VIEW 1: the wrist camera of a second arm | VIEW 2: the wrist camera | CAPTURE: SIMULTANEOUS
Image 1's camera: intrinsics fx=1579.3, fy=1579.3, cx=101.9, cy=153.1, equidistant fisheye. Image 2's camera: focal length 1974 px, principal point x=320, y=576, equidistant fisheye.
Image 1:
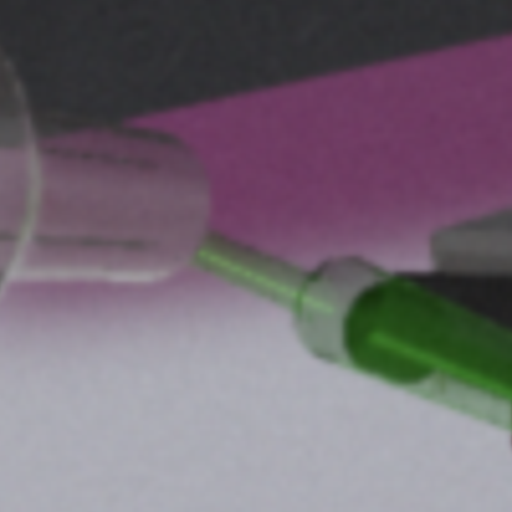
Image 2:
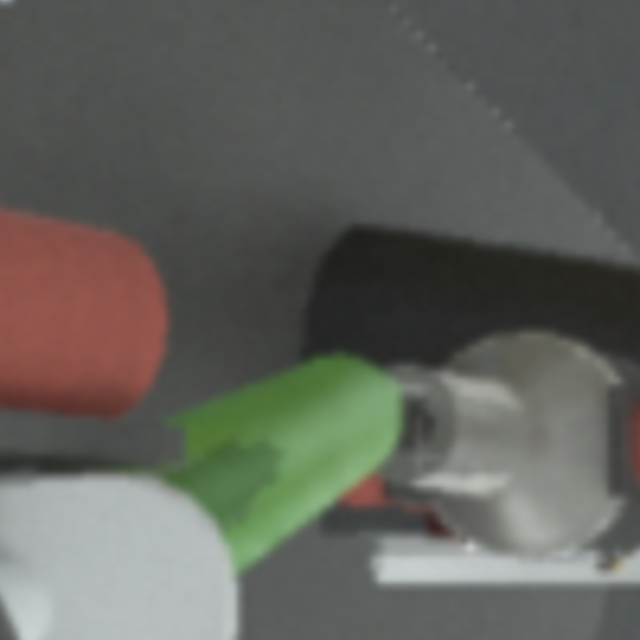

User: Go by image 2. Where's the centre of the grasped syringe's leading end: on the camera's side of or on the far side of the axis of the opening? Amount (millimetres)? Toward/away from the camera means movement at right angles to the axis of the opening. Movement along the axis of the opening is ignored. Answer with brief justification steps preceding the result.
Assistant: Image 2: leading end at x=384, y=392, opening at x=403, y=424
Image 1: leading end at x=188, y=242, opening at x=145, y=205
Let g be the gap along the axis, d the offset away from image 2's camera, and s the offset downward in image 2
s ≈ -2.6 mm
In image 2 it looks 2.2 mm out along the axis: 0.4 g + 0.91 d + 0.02 s = 2.2
In image 1 it looks 3.8 mm out along the axis: 0.53 g - 0.23 d + 0.81 s = 3.8
Solving: g = 10.3 mm, d = -2.0 mm
Answer: 2.0 mm to the camera's side

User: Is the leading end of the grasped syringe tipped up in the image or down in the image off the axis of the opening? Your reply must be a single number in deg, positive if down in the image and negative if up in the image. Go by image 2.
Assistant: -8

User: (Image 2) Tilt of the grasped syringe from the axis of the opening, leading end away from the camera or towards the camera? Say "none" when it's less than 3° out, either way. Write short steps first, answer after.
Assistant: Leading end at x=384, y=392
50 mm back along its center line: x=256, y=464
If it were straight, that would be at x=83, y=331
The difference has a component of 176.6 px towards the camera
At about 12.93 px/mm, that's 176.6 / 12.93 = 13.7 mm
Its back end leans asin(13.7 / 50) = 16° that way, so its leading end points away from the camera
Answer: away
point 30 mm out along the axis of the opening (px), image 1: x=319, y=222
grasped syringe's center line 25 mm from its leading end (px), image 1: x=358, y=316
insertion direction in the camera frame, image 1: [-0.55, -0.08, -0.83]
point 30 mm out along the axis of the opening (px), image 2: x=257, y=398
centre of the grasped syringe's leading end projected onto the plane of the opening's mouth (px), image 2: x=428, y=401
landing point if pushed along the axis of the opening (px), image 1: x=120, y=237
